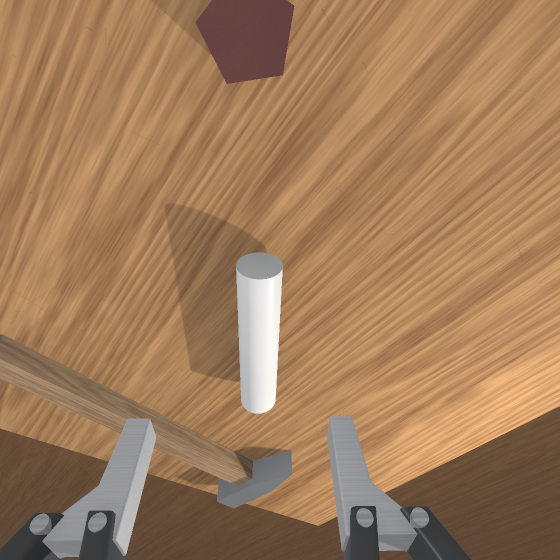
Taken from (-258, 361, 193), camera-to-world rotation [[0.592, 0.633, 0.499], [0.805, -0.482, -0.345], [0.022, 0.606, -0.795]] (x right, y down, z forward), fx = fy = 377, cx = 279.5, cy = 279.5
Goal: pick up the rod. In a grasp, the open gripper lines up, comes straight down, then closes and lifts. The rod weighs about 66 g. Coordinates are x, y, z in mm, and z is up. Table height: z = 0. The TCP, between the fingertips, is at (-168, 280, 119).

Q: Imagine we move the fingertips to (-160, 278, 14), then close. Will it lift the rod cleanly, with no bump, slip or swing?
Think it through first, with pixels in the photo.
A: Open fingertips: (205, 269) and (310, 269)
Their height above the table: 14 mm
Way in: clear.
The fingers overlap it by 13 mm from their tips.
Width at the pads: 26 mm
Once gripped, the pads press on it about 5° from head-on.
Weight: about 66 g
Center of mass: (258, 341), 61 mm horizontally from the middle of where it's gripped
The pads can hold that.
Answer: Yes
